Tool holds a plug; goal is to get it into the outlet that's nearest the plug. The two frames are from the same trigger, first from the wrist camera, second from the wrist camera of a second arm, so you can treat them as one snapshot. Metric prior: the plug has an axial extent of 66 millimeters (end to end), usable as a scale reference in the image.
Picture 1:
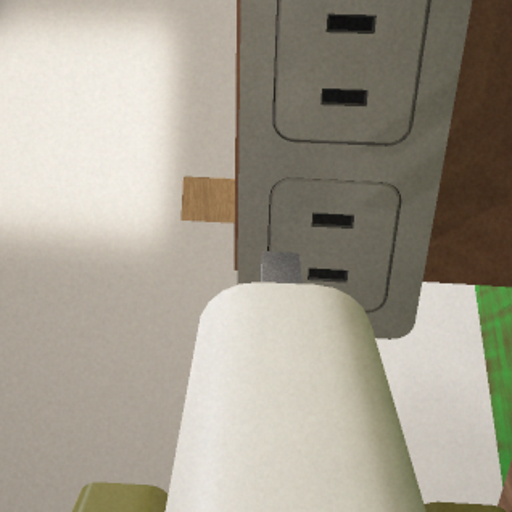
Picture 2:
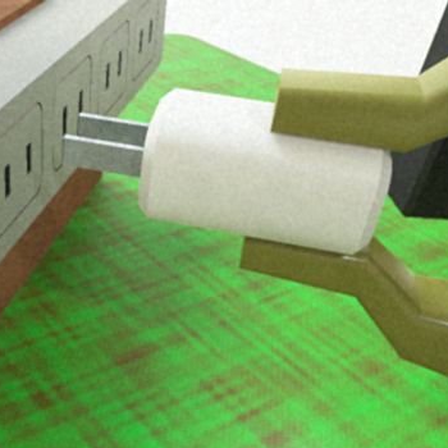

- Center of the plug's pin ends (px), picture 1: (278, 286)
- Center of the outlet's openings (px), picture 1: (330, 248)
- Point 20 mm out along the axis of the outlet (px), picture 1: (340, 323)
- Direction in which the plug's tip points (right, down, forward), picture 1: [0.05, -0.30, 0.95]
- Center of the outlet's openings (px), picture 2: (18, 169)
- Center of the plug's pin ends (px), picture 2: (70, 137)
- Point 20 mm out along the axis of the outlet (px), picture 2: (99, 184)
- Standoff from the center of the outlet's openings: 12.6 mm
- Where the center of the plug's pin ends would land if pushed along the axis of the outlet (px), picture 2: (18, 128)
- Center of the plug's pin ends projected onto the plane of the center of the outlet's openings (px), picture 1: (279, 244)
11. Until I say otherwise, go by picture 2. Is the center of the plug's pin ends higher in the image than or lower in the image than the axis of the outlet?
Higher
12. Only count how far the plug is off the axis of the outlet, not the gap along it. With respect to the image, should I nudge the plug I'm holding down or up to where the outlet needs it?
down
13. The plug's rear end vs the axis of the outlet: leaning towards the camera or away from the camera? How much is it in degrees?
Away, 5°
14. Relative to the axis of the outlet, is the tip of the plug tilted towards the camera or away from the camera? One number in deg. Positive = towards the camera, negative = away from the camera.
5
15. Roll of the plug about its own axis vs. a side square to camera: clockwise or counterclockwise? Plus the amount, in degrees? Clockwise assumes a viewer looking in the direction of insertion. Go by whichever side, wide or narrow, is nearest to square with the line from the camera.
Counterclockwise, 25°
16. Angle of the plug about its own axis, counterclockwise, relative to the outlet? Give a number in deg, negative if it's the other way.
0
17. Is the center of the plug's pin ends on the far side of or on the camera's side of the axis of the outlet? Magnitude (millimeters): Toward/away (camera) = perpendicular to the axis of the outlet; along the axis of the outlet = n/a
Camera's side, 4.2 mm
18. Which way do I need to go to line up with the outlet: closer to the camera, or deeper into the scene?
Deeper into the scene.
